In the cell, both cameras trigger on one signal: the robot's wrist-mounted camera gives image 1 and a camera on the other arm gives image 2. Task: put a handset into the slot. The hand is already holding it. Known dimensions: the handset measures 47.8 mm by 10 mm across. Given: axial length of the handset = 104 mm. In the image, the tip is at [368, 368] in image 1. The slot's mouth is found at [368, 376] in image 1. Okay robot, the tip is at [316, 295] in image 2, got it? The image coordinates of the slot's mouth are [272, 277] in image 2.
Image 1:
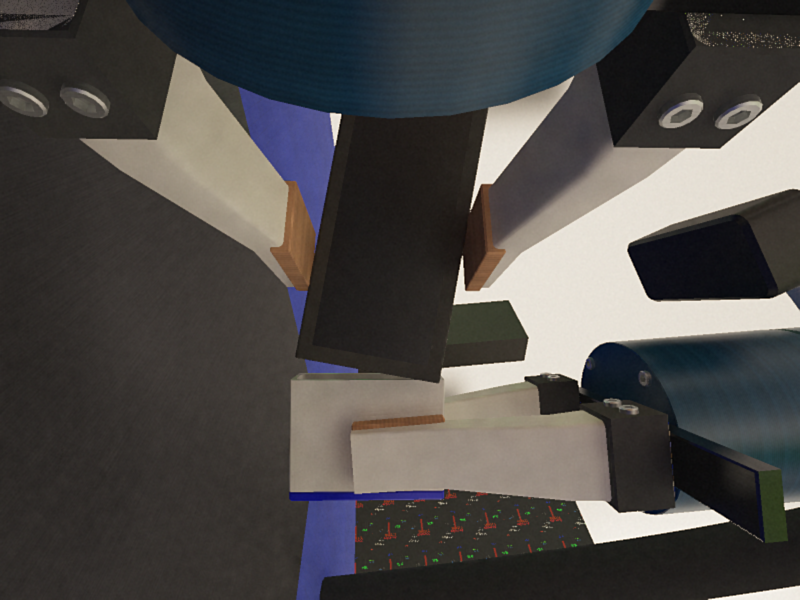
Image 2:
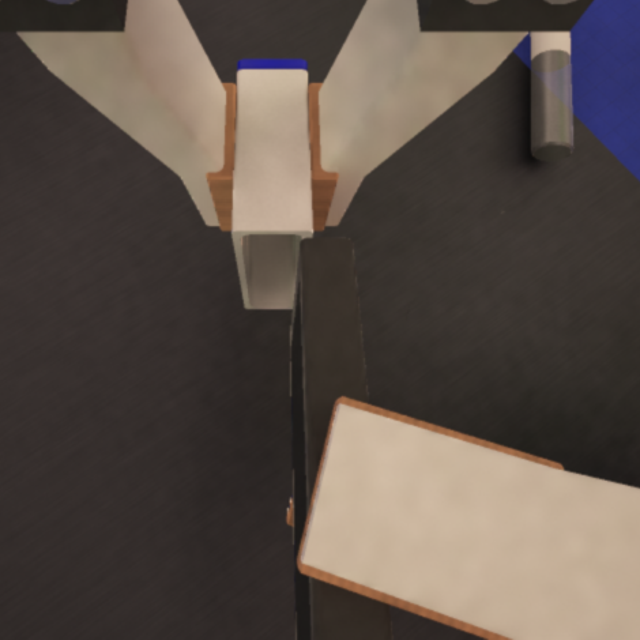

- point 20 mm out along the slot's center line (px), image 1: [369, 320]
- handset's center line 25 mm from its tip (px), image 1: [381, 295]
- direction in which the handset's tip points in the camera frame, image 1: [-0.18, 0.98, -0.03]
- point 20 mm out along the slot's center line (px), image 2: [272, 366]
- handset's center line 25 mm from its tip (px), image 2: [322, 408]
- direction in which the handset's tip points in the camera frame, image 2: [0.00, -0.83, 0.56]
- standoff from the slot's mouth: 4.4 mm
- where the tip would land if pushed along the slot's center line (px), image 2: [315, 277]
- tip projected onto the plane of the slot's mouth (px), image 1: [368, 381]
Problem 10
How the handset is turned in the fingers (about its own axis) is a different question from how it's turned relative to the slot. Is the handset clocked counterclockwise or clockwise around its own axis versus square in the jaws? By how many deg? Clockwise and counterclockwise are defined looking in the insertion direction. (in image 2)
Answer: clockwise, 1°
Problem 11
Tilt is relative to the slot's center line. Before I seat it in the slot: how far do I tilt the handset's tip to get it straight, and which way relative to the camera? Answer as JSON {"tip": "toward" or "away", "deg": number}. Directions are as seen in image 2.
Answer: {"tip": "toward", "deg": 10}
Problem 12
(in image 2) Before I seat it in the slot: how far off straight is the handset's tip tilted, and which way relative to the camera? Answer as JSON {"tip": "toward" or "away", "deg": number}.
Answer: {"tip": "away", "deg": 10}
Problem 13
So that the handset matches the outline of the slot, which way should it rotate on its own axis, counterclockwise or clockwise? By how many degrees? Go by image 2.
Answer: counterclockwise, 1°
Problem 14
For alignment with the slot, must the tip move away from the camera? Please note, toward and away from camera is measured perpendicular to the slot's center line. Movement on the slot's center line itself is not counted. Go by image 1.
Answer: yes
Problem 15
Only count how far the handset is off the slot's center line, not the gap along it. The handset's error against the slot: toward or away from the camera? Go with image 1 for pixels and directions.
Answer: Toward
